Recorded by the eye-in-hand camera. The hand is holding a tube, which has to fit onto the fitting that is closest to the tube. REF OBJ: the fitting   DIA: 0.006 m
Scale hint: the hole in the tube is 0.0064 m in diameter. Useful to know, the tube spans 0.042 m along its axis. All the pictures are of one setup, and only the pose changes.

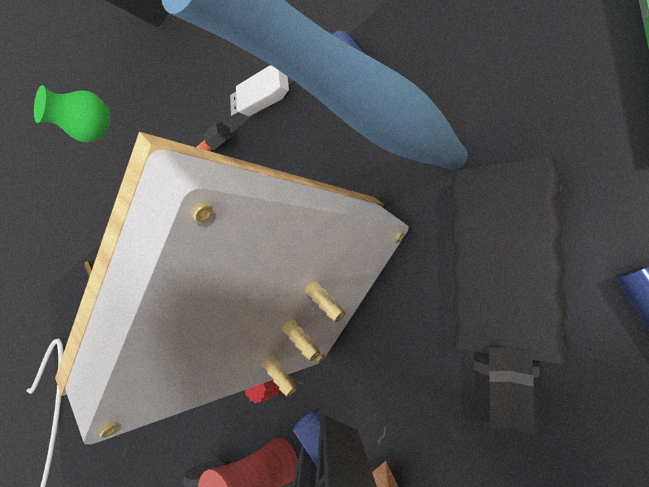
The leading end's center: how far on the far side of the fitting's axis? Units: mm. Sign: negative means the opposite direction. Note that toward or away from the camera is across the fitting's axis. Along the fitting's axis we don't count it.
-1.4
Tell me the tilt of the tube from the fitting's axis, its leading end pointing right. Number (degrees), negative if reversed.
1.9
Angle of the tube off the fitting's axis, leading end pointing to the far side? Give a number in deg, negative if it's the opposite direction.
-1.6
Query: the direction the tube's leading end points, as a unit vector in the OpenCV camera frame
[-0.61, -0.60, 0.51]
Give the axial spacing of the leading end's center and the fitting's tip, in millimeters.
11.1 mm

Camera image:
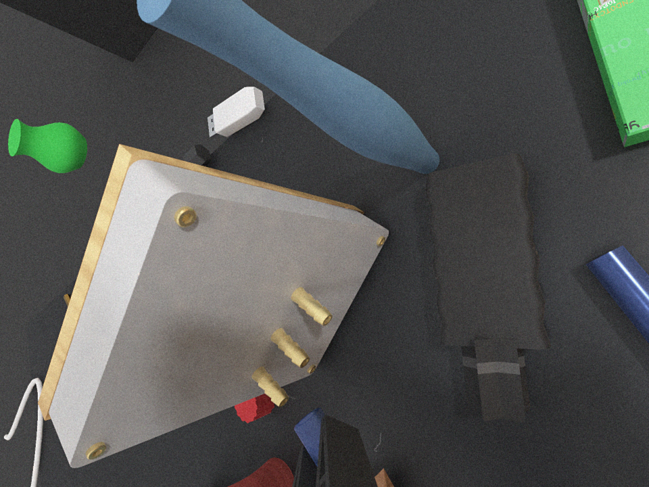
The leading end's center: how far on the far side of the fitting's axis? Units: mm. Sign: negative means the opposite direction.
-2.0
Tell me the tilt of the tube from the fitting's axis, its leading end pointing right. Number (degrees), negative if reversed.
8.7
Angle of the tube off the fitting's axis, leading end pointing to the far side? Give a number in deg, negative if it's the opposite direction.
-7.2
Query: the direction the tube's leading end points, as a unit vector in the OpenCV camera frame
[-0.59, -0.65, 0.47]
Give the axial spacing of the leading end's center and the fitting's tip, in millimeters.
10.8 mm
